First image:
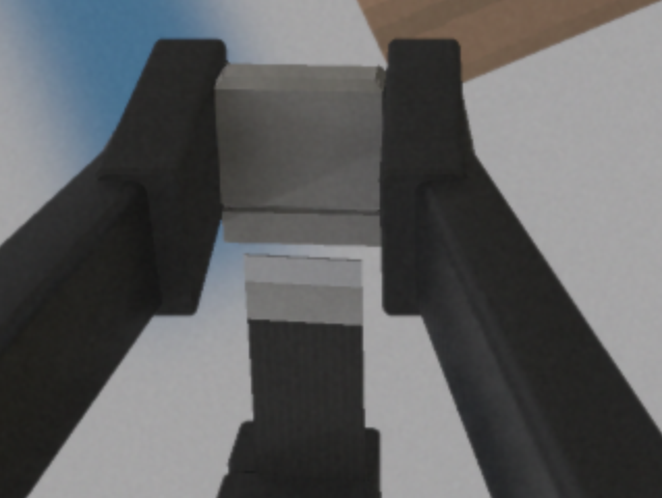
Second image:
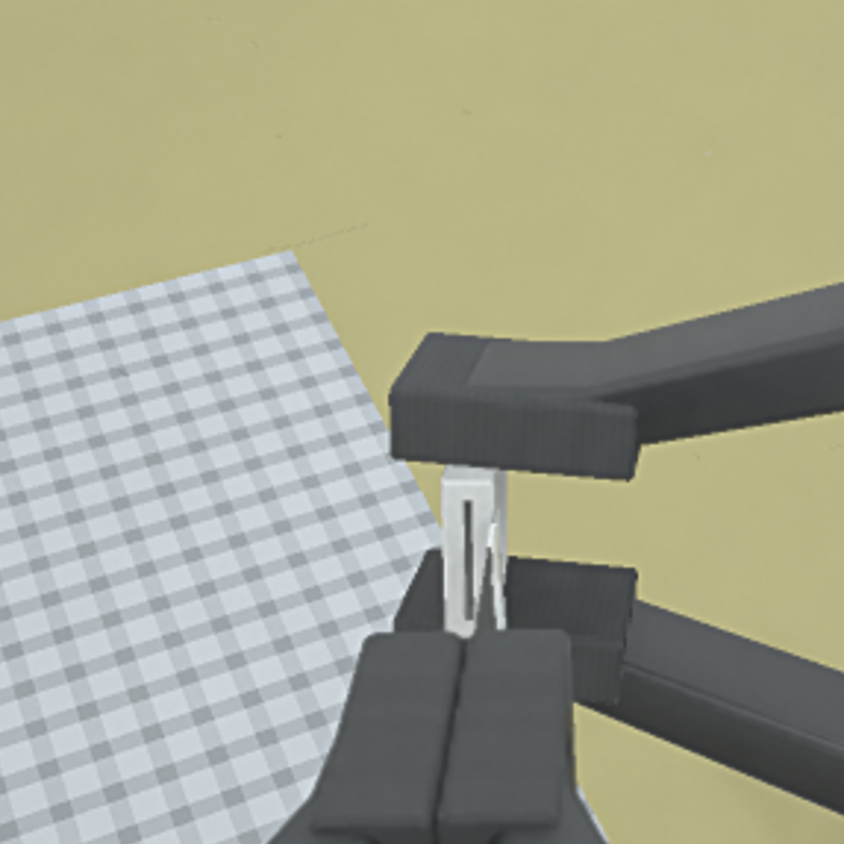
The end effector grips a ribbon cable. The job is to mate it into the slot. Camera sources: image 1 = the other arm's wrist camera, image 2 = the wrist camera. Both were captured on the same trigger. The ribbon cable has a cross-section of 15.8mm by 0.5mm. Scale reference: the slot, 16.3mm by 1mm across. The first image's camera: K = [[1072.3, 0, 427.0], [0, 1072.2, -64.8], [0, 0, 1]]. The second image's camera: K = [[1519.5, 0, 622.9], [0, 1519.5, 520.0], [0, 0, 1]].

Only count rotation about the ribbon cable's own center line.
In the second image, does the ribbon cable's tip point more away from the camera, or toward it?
Away
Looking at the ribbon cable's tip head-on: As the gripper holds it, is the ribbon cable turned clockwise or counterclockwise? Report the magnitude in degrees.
0 deg
